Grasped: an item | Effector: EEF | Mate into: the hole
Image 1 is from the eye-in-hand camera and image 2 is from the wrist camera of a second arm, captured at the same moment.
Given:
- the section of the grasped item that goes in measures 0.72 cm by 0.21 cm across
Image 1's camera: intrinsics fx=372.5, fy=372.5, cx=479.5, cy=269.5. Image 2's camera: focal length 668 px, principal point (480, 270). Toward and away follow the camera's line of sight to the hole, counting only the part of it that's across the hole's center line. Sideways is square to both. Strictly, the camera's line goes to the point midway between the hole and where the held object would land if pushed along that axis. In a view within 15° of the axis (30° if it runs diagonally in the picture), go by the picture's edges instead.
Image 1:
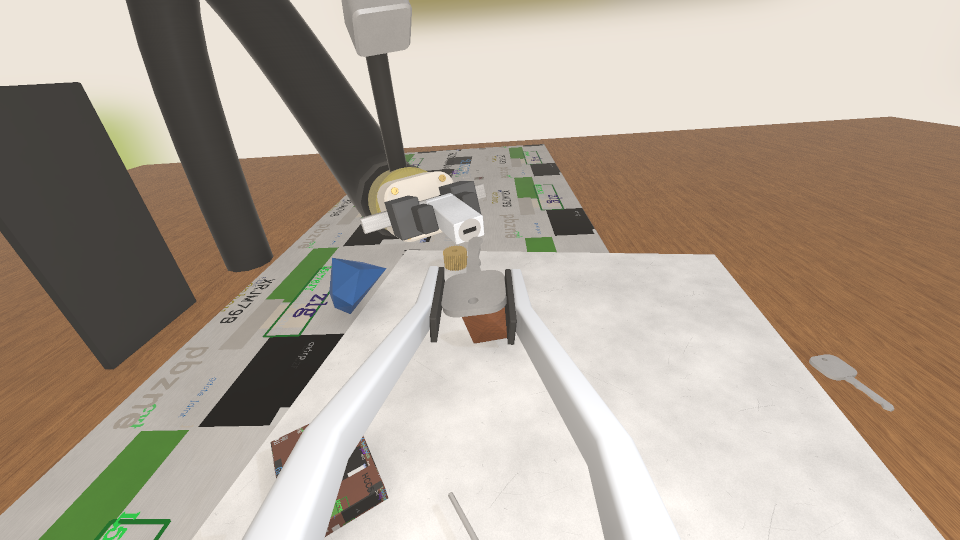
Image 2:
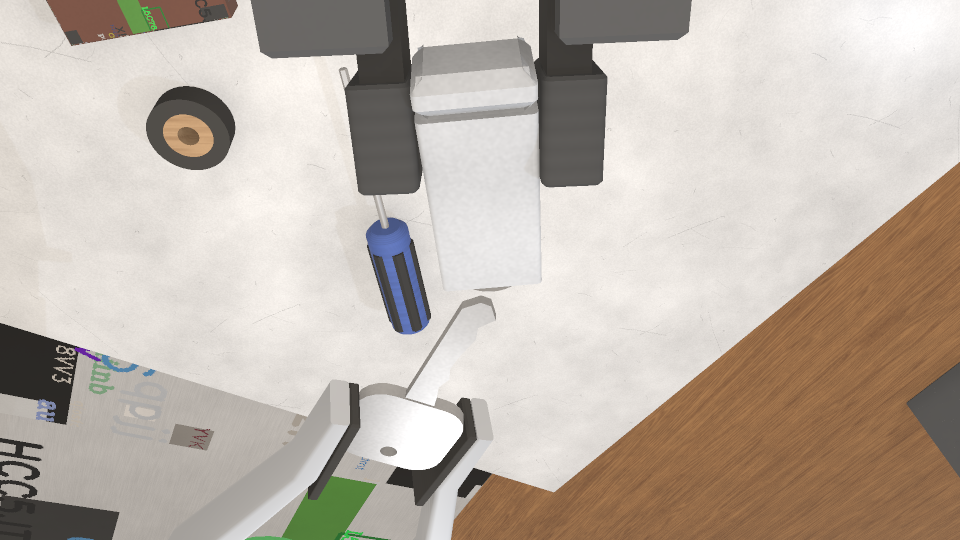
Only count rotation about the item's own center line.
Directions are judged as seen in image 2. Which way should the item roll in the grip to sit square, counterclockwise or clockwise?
counterclockwise
